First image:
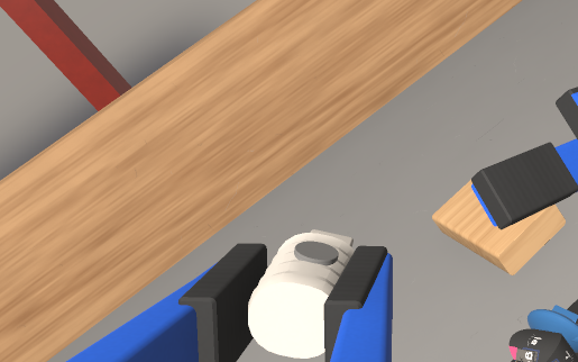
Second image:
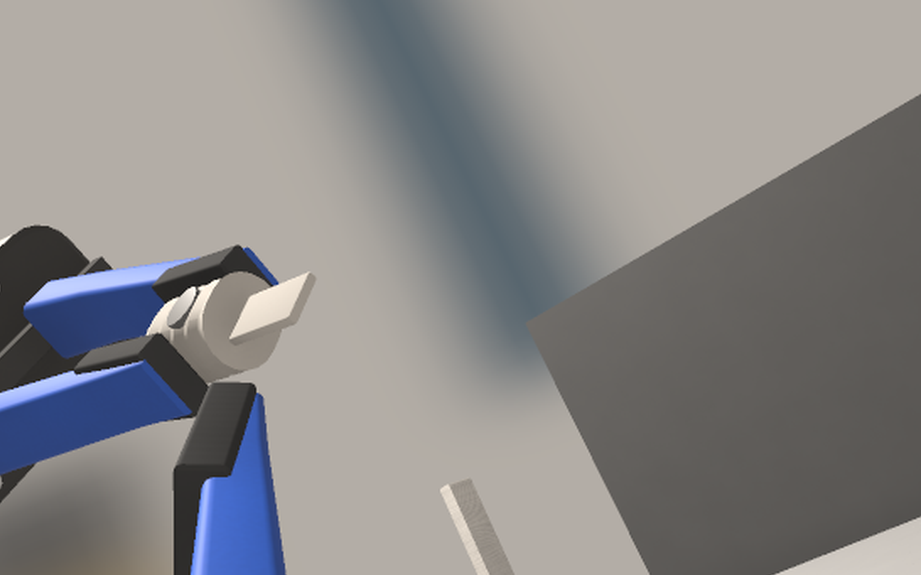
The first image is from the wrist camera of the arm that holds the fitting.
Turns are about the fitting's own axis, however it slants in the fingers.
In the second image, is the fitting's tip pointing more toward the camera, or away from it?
toward

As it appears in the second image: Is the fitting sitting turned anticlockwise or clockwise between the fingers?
anticlockwise

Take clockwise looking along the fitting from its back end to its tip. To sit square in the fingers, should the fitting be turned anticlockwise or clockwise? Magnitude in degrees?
anticlockwise, 13.0°

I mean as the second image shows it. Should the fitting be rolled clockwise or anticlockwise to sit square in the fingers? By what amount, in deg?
clockwise, 13.0°
